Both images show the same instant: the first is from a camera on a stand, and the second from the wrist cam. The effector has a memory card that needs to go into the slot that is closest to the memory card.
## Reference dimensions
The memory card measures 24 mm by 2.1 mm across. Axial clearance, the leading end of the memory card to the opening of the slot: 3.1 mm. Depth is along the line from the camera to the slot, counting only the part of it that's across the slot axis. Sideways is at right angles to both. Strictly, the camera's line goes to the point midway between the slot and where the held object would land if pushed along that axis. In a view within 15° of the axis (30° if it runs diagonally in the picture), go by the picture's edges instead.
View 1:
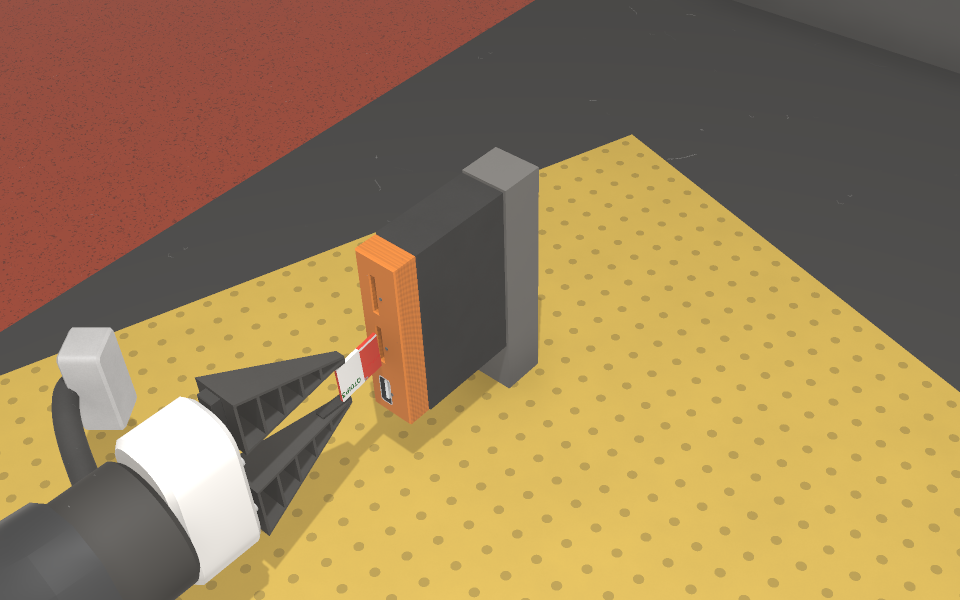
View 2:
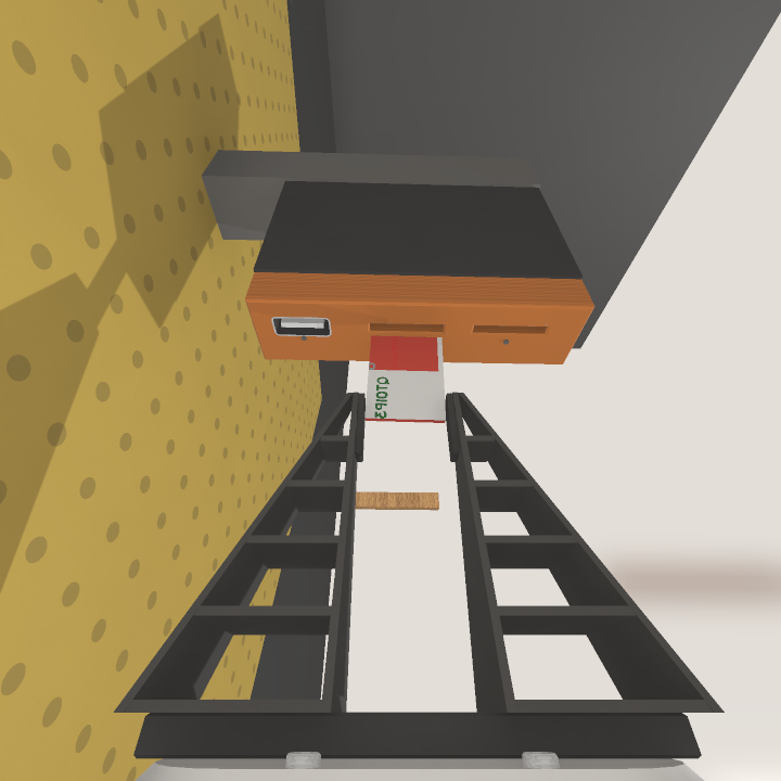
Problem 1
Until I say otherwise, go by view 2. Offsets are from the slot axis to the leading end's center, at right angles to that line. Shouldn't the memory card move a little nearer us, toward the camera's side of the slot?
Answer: Yes
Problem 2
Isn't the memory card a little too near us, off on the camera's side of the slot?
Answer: No
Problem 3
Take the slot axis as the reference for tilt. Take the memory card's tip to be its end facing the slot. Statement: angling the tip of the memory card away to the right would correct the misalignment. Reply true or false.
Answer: false
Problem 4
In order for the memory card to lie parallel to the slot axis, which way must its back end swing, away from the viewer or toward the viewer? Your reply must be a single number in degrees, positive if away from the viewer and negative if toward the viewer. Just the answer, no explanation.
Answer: -5
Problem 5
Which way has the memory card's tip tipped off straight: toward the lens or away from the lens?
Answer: Toward the lens, by 5°.
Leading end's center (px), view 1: x=377, y=348
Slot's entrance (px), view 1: x=380, y=344
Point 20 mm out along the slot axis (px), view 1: x=353, y=364
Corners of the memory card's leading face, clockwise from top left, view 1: x=373, y=332, x=376, y=333, x=382, y=365, x=379, y=363
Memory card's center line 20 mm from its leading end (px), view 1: x=353, y=371
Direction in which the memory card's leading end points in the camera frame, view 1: [0.58, -0.58, 0.57]
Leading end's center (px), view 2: x=406, y=338
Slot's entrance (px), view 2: x=406, y=328
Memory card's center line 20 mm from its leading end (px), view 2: x=405, y=387
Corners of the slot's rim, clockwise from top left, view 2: x=369, y=324, x=443, y=325, x=442, y=333, x=369, y=331
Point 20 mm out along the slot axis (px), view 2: x=408, y=372
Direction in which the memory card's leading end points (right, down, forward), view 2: [0.03, -0.84, 0.54]
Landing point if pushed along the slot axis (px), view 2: x=406, y=331
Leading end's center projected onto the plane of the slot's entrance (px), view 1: x=381, y=345
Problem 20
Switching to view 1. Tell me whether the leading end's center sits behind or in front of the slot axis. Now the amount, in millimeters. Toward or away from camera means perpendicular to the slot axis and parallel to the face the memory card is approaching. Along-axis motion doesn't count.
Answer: 0.8 mm in front
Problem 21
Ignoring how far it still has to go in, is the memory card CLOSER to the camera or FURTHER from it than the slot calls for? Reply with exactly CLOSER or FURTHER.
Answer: CLOSER
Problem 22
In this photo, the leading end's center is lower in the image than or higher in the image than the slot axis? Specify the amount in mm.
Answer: 1.1 mm lower
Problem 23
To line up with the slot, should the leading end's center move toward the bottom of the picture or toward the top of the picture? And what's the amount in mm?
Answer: 1.1 mm up
